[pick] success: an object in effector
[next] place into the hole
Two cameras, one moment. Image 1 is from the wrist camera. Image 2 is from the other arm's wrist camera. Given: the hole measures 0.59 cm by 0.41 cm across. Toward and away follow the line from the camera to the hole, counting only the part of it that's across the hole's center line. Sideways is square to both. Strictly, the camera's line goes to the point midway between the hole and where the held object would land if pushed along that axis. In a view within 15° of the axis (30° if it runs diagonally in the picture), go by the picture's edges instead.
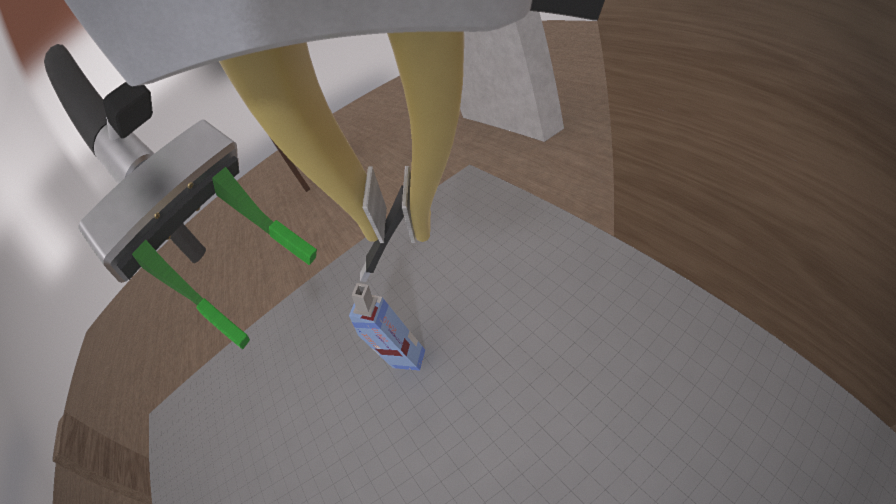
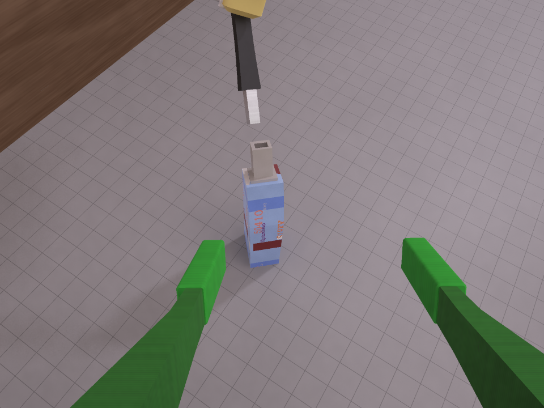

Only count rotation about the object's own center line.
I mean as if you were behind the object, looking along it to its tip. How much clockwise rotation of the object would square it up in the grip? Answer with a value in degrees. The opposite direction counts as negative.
8
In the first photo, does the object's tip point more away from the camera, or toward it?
Away
